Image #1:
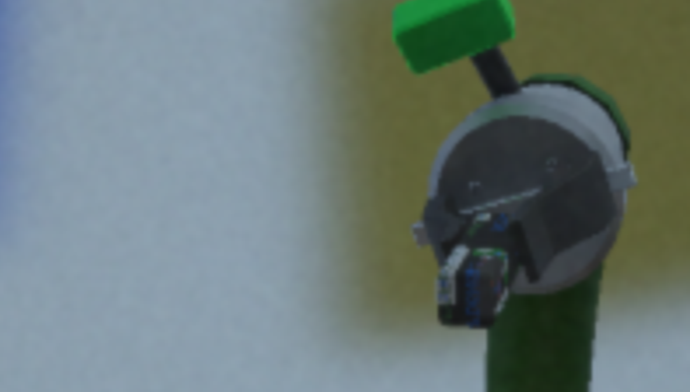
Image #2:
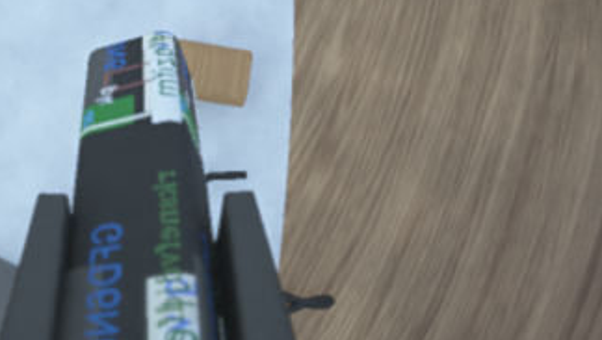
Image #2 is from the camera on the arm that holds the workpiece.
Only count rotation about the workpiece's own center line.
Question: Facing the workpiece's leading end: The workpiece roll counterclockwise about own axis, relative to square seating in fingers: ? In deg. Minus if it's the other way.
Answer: -18.0
